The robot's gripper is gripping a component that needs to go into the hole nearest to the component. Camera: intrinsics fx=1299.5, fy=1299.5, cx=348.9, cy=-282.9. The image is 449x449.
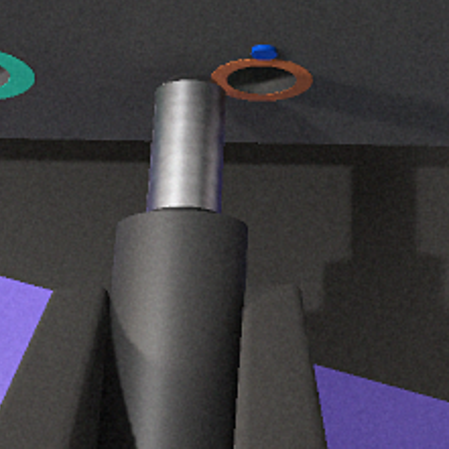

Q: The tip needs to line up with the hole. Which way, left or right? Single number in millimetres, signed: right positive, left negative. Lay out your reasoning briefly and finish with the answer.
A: Tip at (191, 82), hole at (261, 79)
Gap along the axis ≈ 1.6 mm
Pushed straight in, it lands at (193, 63)
Its miss has a component of 69.2 px left
Scale that way ≈ 12.47 px/mm
Offset = 69.2 / 12.47 = 5.5 mm
Final answer: 5.5
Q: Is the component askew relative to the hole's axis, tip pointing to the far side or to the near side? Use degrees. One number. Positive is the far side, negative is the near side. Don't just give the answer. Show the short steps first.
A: If it were straight, the component would be seen about 67° from end-on
It's seen about 70° from end-on
Its back end leans 70 - 67 = 3° to the far side, so its tip points to the near side
Final answer: -3
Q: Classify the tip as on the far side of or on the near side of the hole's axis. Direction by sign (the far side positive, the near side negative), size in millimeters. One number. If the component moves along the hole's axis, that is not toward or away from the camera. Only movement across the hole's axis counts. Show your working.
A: Tip at (191, 82), hole at (261, 79)
Gap along the axis ≈ 1.6 mm
Pushed straight in, it lands at (193, 63)
Its miss has a component of 15.1 px to the near side
Scale that way ≈ 5.18 px/mm
Offset = 15.1 / 5.18 = 2.9 mm
Final answer: -2.9
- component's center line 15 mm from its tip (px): (179, 285)
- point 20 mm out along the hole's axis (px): (254, 345)
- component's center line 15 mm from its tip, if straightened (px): (179, 282)
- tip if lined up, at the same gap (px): (261, 98)
